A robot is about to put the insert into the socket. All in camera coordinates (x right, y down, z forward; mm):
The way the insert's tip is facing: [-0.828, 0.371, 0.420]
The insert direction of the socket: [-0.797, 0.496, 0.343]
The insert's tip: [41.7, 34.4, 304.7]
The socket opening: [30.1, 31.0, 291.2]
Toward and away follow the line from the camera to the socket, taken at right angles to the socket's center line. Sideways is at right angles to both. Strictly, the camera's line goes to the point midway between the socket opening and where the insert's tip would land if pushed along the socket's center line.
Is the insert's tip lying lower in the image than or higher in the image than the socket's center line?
Lower

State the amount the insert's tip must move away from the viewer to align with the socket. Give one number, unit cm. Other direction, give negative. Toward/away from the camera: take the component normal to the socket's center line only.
-1.68

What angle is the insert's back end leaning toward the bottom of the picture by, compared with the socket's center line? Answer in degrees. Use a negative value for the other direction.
8

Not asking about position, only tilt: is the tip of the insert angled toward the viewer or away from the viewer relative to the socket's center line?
Away
